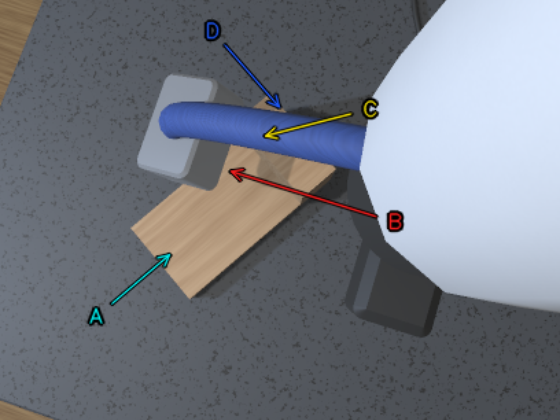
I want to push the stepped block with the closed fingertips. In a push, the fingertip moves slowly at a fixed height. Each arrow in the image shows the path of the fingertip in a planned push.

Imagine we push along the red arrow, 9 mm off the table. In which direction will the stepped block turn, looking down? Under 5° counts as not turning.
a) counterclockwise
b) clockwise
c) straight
a
